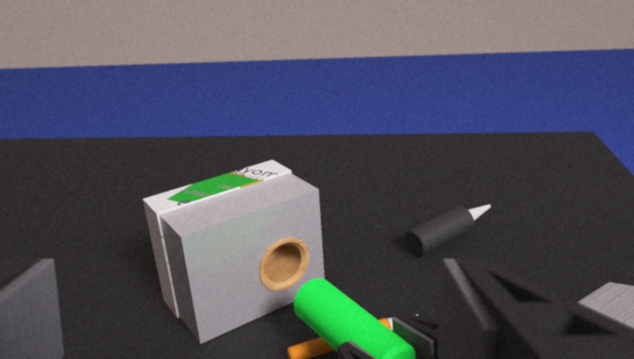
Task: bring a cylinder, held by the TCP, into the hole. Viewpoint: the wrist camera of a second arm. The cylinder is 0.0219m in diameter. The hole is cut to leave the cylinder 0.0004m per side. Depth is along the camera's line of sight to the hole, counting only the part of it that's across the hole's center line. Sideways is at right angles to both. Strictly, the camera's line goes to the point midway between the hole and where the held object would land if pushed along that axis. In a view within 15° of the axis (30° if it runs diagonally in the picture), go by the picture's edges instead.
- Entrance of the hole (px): (285, 265)
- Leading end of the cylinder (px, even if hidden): (310, 296)
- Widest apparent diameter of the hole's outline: 43 px
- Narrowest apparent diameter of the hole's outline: 31 px
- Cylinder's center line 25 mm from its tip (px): (340, 322)
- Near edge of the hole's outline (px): (273, 254)
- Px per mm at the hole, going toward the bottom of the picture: 1.9
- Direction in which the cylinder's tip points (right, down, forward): [-0.56, -0.30, 0.77]
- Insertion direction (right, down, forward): [-0.56, -0.31, 0.77]
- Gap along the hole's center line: 32 mm
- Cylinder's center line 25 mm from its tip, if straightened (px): (340, 322)
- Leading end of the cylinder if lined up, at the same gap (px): (319, 293)
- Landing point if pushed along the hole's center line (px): (276, 268)
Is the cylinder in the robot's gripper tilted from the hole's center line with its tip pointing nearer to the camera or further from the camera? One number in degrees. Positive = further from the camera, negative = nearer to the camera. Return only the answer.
+1
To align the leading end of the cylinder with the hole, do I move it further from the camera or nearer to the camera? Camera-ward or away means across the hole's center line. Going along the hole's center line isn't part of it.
Further
